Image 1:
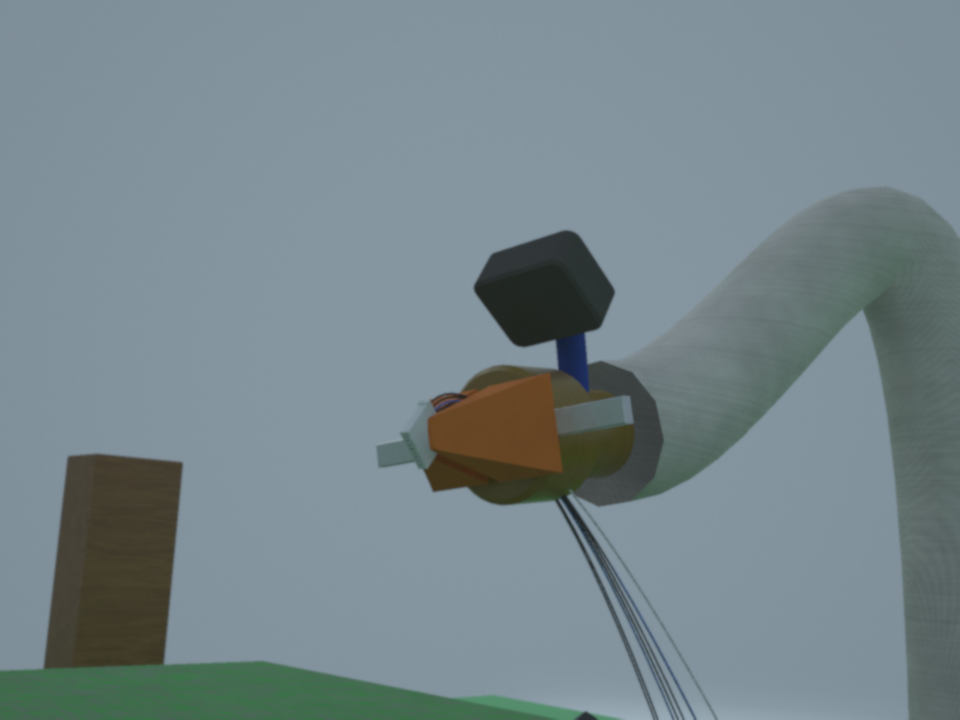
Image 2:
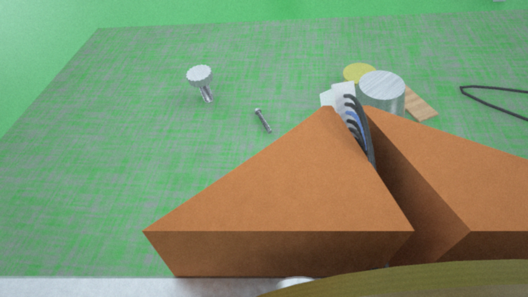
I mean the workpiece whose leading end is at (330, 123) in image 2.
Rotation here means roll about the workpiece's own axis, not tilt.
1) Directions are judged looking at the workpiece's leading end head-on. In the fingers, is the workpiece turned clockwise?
yes

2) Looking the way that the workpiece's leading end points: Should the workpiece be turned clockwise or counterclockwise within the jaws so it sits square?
clockwise

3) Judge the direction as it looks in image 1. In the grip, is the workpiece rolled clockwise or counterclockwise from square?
clockwise

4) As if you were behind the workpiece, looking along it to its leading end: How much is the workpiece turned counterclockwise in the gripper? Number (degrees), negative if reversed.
+9
